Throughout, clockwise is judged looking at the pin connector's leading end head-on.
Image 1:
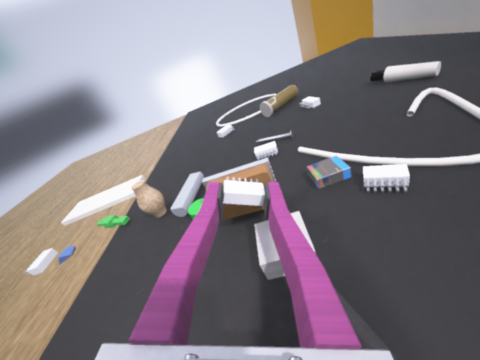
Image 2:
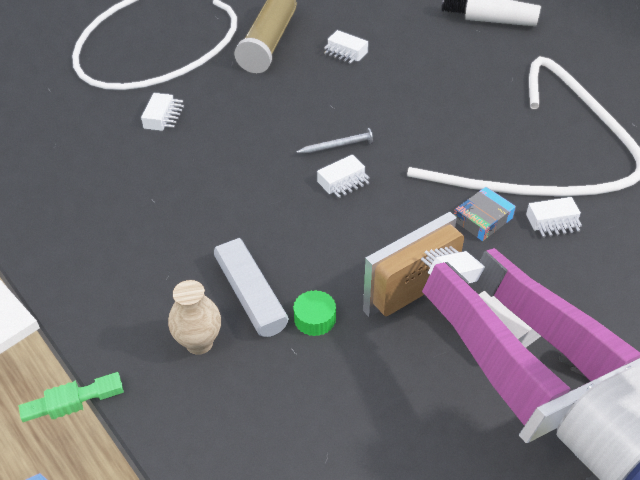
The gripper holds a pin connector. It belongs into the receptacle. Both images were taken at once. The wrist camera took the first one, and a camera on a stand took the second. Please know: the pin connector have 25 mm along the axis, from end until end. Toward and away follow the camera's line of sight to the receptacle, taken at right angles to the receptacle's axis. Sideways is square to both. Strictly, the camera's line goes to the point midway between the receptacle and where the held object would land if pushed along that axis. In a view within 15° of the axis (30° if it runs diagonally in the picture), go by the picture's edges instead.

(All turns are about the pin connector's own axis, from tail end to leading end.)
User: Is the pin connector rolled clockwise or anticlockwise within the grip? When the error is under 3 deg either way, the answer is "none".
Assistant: Anticlockwise
